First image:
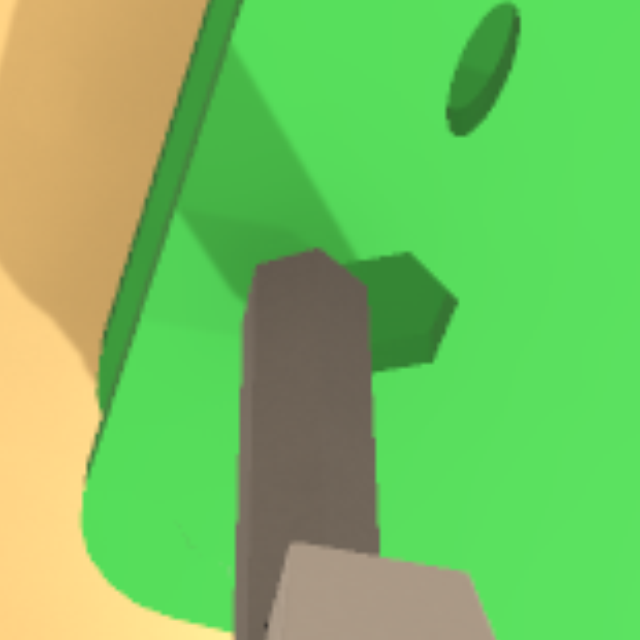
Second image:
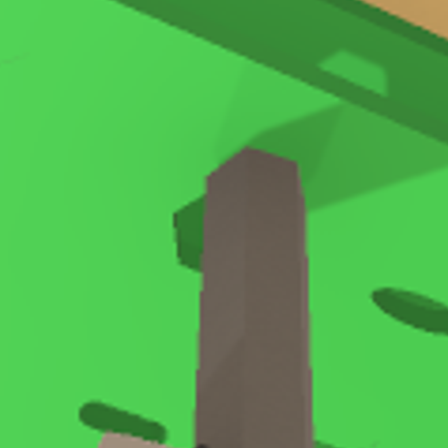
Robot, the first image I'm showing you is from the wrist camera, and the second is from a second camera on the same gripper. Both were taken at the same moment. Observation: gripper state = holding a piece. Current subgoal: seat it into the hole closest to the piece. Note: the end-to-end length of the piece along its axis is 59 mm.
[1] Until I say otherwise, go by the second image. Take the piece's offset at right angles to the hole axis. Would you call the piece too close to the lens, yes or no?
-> Yes
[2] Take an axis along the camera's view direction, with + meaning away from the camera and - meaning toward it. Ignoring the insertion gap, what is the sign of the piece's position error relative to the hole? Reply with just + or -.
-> -
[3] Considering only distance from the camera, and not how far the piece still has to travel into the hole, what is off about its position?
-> It is too close to the camera
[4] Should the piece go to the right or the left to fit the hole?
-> It should go to the left.
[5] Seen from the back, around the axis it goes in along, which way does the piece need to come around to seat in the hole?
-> Clockwise
